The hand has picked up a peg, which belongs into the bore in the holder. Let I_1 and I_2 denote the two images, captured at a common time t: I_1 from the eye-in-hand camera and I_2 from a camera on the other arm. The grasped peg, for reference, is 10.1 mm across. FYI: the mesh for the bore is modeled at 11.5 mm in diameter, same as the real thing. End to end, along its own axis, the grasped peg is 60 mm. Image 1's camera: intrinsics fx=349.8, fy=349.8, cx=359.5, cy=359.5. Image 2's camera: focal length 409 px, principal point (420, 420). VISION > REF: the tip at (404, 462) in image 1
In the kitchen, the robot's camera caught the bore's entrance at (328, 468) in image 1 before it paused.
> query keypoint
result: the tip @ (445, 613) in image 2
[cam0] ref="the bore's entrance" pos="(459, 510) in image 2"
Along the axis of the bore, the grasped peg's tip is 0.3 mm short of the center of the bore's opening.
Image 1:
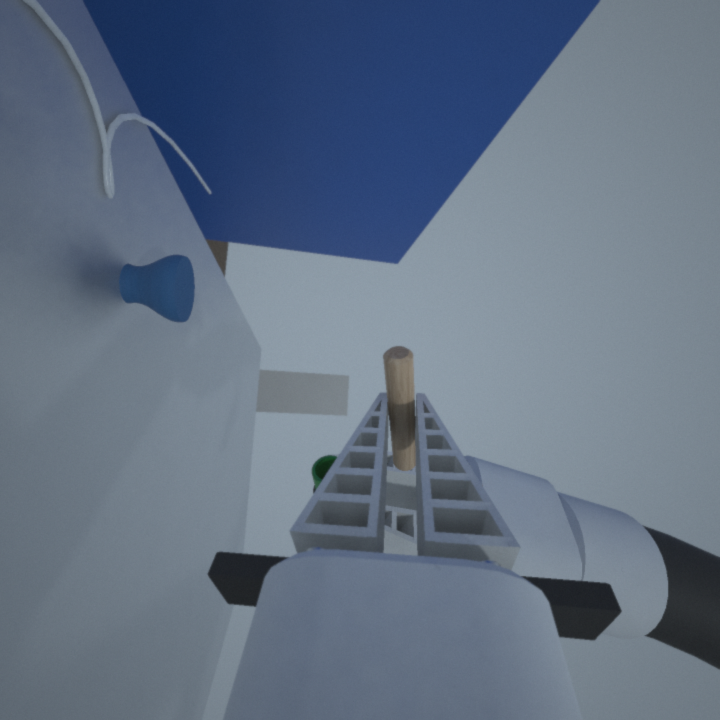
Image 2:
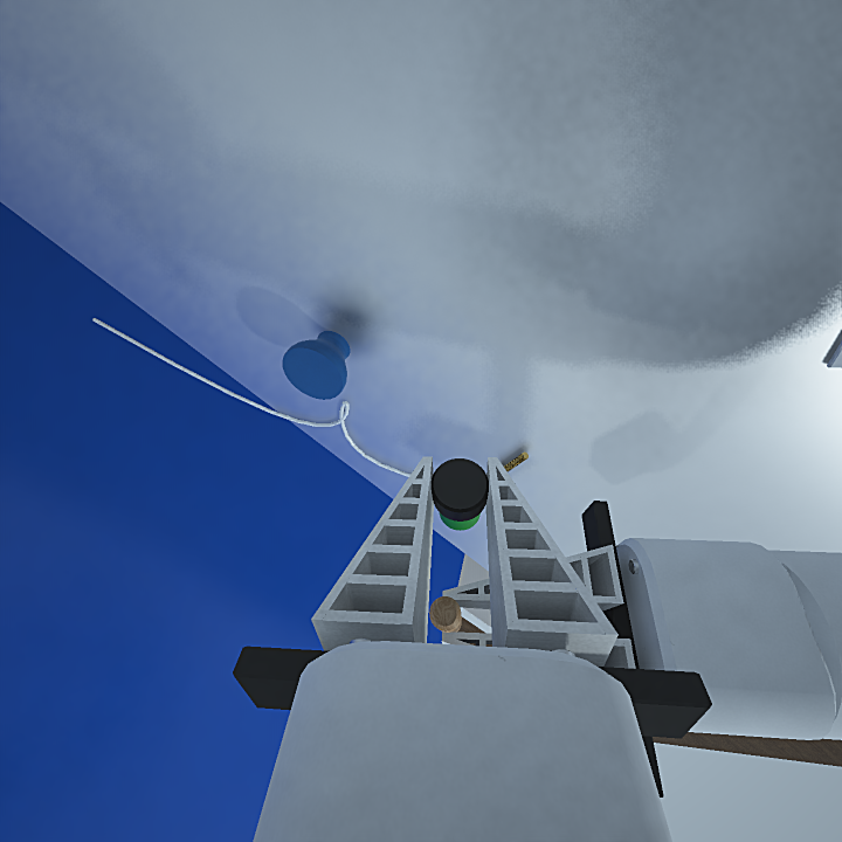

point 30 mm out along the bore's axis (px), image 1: (318, 421)
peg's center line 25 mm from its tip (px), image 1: (402, 424)
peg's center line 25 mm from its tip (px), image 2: (447, 617)
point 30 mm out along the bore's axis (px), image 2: (459, 534)
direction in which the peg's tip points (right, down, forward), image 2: [-0.09, -0.47, -0.88]
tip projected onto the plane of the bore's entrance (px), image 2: (445, 613)
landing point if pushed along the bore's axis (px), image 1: (404, 463)
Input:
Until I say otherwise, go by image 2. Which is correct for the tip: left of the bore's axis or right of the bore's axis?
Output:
left
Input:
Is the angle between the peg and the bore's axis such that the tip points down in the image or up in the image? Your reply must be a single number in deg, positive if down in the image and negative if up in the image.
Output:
+2.9
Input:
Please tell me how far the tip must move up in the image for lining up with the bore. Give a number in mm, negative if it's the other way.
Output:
+33.0
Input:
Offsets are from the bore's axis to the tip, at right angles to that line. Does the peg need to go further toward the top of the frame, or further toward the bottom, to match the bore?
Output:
Further toward the top
